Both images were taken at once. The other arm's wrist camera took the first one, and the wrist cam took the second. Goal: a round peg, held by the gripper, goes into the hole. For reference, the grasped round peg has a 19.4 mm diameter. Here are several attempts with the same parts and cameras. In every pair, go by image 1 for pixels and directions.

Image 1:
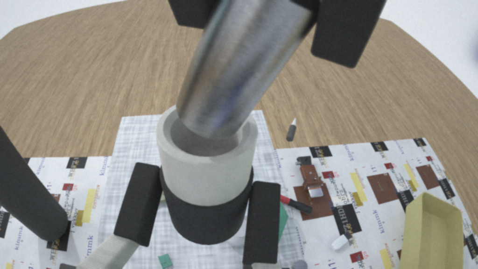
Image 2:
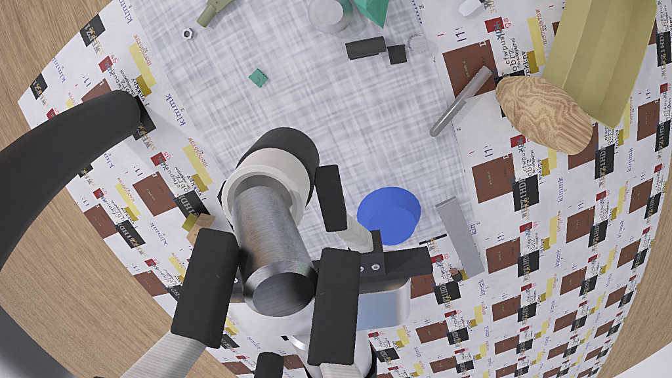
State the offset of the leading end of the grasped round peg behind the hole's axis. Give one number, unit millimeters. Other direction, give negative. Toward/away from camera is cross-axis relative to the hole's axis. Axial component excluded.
0
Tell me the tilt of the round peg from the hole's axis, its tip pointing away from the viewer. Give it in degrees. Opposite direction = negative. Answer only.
+12
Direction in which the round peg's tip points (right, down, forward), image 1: [-0.42, 0.56, 0.71]

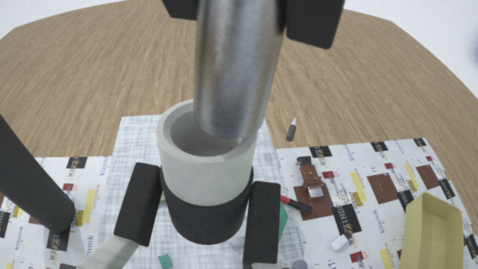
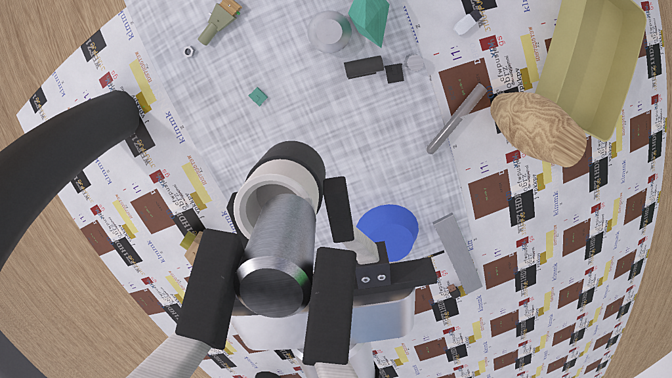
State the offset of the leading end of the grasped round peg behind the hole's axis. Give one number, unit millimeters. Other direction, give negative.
-1
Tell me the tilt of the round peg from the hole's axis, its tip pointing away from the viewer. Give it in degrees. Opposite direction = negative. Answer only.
+2
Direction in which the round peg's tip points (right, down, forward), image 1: [-0.13, 0.73, 0.67]

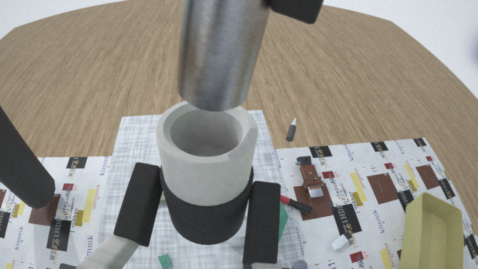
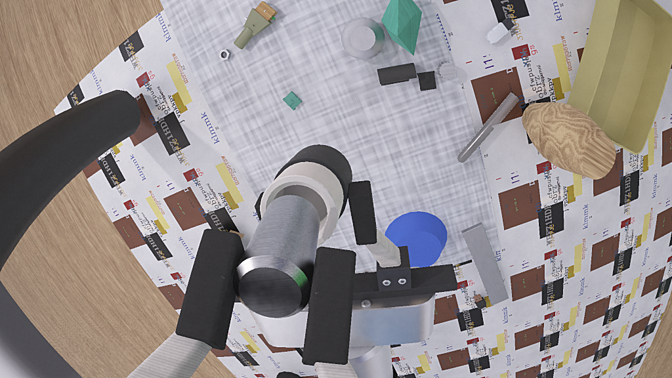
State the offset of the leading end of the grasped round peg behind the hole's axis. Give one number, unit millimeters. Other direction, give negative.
+2
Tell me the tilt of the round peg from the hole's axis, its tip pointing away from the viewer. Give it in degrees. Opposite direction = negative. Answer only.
+3
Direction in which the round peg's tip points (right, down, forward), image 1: [-0.20, 0.71, 0.68]

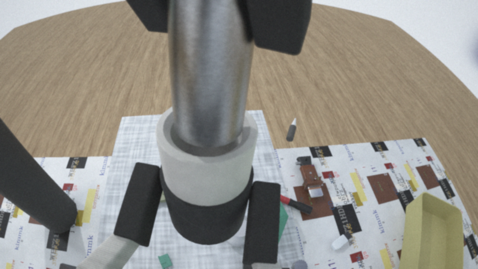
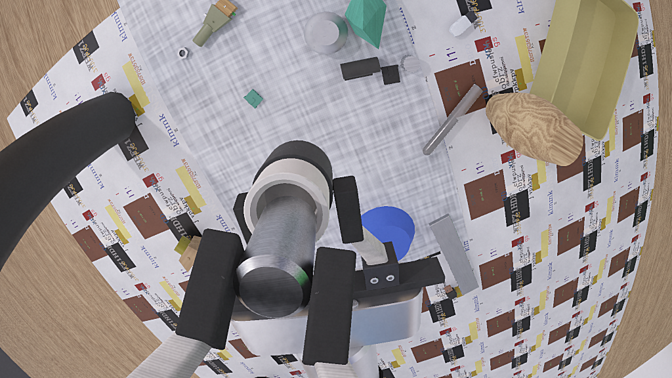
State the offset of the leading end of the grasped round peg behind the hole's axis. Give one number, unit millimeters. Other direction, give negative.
-2
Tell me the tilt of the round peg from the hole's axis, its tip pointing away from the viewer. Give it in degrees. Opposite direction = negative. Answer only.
0
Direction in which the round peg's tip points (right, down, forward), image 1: [-0.10, 0.75, 0.66]

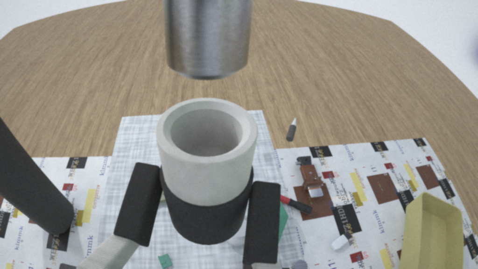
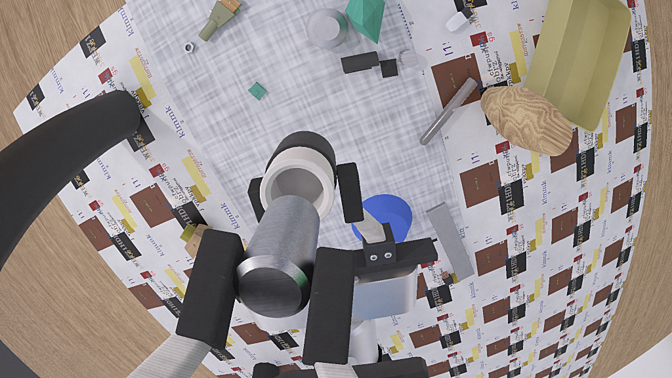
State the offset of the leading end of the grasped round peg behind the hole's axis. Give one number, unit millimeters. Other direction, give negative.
-1
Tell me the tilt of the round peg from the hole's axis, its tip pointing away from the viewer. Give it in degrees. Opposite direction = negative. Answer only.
-2
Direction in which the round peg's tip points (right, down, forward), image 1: [-0.06, 0.77, 0.64]
